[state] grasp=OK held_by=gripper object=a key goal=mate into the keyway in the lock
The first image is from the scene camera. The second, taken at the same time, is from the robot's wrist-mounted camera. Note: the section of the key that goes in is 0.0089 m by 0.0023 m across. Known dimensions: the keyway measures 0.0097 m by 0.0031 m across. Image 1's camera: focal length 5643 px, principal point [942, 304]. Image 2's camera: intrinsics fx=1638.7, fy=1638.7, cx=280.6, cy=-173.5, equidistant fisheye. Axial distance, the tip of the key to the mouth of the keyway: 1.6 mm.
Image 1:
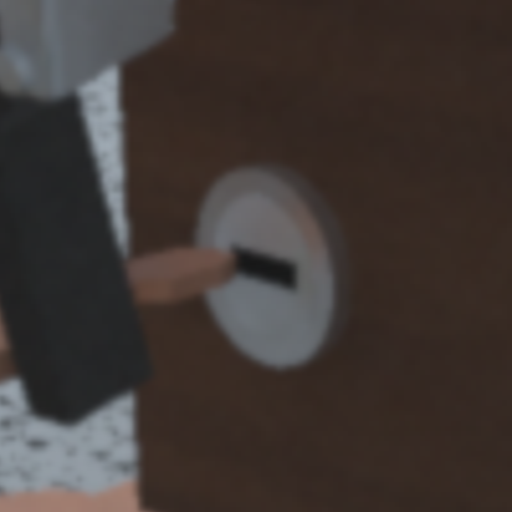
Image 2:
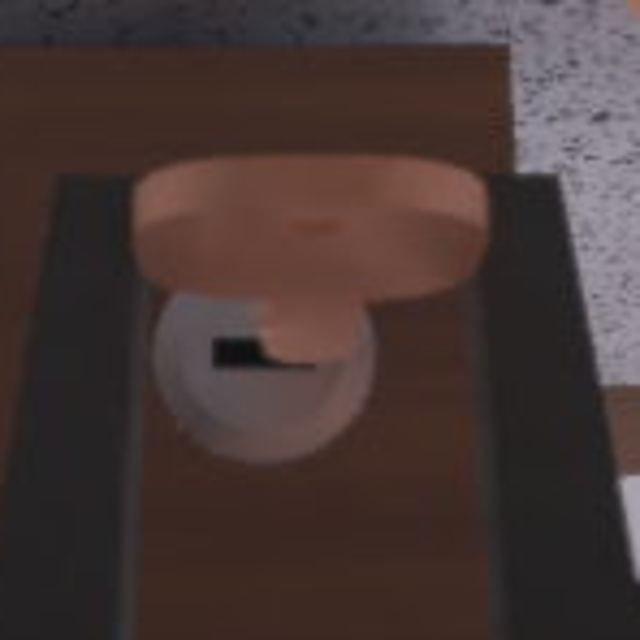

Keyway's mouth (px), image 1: [264, 268]
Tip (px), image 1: [227, 262]
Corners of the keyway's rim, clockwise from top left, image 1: [231, 244], [296, 262], [297, 291], [232, 273]
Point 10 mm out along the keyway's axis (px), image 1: [187, 289]
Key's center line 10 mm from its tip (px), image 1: [148, 283]
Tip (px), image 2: [302, 351]
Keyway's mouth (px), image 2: [263, 353]
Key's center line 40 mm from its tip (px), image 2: [310, 222]
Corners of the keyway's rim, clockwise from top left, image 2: [211, 337], [316, 336], [316, 368], [211, 369]
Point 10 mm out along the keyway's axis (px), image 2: [259, 327]
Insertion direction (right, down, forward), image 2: [0.03, 0.52, 0.86]
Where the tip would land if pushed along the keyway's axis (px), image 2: [303, 354]
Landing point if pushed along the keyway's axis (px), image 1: [240, 259]
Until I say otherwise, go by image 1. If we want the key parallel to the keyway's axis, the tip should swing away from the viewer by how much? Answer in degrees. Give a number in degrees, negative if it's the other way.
2
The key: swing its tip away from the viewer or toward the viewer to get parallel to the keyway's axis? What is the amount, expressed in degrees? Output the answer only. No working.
Away, 2 degrees
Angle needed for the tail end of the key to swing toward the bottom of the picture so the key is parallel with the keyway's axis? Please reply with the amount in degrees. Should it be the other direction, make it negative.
1
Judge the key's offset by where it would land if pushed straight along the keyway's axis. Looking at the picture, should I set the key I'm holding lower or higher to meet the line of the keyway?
lower
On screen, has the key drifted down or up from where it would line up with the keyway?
Up
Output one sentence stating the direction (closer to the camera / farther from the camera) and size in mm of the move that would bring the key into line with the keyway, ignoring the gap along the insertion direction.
Move it 3 mm closer to the camera.
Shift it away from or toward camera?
Toward
